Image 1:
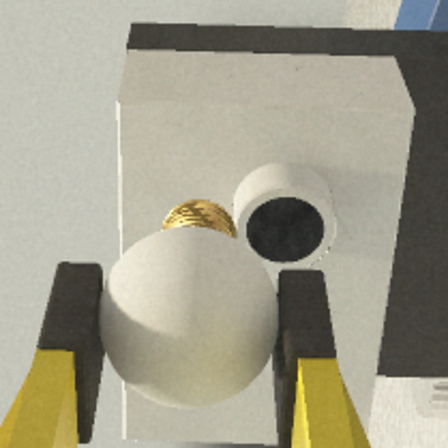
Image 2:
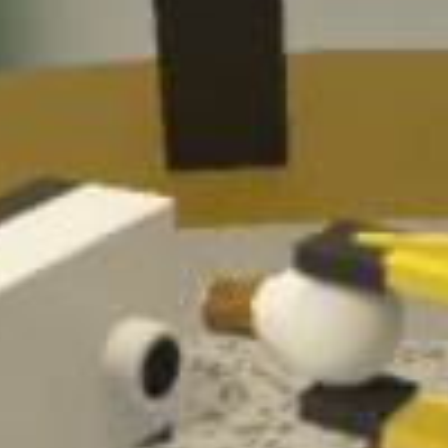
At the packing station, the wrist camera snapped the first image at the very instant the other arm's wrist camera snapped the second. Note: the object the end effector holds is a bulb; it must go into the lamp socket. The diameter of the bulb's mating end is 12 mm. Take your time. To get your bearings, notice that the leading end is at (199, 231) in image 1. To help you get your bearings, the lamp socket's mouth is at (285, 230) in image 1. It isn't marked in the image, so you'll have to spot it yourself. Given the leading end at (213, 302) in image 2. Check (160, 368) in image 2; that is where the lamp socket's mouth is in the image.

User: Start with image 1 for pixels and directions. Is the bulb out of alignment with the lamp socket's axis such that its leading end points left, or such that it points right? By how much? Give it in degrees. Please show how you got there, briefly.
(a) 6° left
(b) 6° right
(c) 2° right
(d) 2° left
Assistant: Leading end at (199, 231)
30 mm back along its center line: (187, 330)
If it were straight, that would be at (195, 353)
The difference has a component of 6.6 px left
At about 7.66 px/mm, that's 6.6 / 7.66 = 0.9 mm
Its tail end leans asin(0.9 / 30) = 2° that way, so its leading end points right
Final answer: c
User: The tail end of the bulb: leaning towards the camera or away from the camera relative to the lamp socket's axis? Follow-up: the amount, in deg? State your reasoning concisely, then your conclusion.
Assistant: If it were straight, the bulb would be seen about 32° from end-on
It's seen about 25° from end-on
Its tail end leans 32 - 25 = 7° towards the camera, so its leading end points away from the camera
Final answer: 7° towards
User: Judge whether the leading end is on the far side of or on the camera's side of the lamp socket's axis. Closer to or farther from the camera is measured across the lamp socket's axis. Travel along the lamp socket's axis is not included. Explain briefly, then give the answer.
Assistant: Image 1: leading end at (199, 231), lamp socket at (285, 230)
Image 2: leading end at (213, 302), lamp socket at (160, 368)
Let g be the gap along the axis, d the offset away from image 1's camera, and s the offset to the right in image 1
s ≈ -13.9 mm
In image 1 it looks -1.1 mm out along the axis: 0.53 g + 0.84 d + 0.07 s = -1.1
In image 2 it looks 6.4 mm out along the axis: 0.82 g - 0.45 d + 0.35 s = 6.4
Solving: g = 10.1 mm, d = -6.6 mm
Final answer: camera's side
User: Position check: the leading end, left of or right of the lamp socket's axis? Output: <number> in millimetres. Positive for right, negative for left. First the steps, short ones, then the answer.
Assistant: Leading end at (199, 231), lamp socket at (285, 230)
Gap along the axis ≈ 10.0 mm
Pushed straight in, it lands at (200, 199)
Its miss has a component of 83.3 px left
Scale that way ≈ 5.99 px/mm
Offset = 83.3 / 5.99 = 13.9 mm
Final answer: -13.9
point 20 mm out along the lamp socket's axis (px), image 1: (292, 301)
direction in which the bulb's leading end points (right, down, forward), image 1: [0.06, -0.39, 0.92]
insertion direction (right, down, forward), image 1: [0.03, -0.50, 0.87]
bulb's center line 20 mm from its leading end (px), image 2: (308, 315)
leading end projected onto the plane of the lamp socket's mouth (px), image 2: (172, 293)
